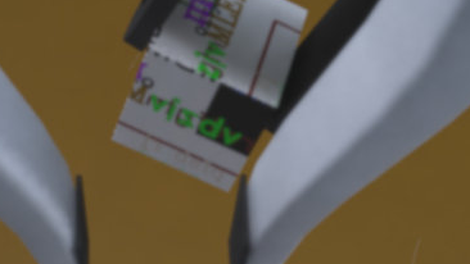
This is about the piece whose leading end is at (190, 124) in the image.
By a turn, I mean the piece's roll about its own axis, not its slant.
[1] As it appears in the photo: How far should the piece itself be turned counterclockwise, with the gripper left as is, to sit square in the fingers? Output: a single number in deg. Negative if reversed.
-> -10
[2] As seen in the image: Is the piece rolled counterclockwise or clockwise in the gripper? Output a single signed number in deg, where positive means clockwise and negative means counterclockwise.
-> -10
